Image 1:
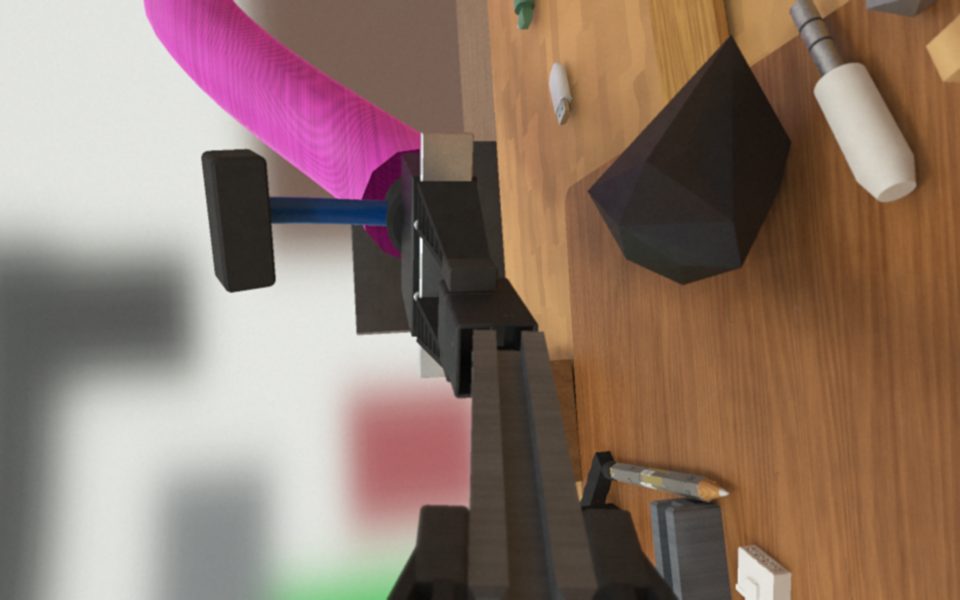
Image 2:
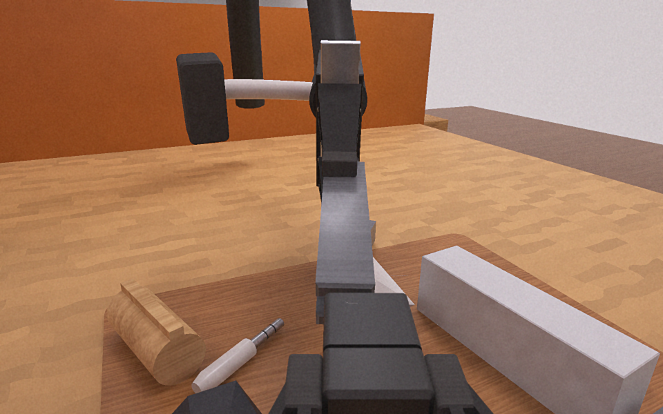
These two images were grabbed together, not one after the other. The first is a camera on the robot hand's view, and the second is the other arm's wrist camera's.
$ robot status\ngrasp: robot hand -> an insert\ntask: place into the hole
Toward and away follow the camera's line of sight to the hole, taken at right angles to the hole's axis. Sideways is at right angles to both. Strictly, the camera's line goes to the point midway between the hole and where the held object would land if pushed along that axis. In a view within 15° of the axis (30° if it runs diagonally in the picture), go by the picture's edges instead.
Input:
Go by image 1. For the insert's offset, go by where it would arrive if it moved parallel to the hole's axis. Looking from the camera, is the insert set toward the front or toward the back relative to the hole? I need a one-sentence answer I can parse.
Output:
It is set toward the front.

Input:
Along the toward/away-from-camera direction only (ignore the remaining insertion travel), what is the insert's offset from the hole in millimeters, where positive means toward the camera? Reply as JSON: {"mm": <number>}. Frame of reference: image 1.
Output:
{"mm": 5.4}

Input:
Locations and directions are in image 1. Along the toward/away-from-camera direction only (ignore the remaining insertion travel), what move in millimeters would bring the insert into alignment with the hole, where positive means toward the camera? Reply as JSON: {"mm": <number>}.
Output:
{"mm": -5.4}

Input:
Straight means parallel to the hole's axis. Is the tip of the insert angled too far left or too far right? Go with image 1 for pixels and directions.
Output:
Too far right

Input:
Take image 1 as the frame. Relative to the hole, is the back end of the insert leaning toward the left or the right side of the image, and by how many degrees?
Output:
Toward the left side, 10 degrees

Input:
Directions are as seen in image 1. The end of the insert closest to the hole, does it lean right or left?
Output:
It leans right.

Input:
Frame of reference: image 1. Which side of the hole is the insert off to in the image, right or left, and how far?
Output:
Right, 3.1 mm
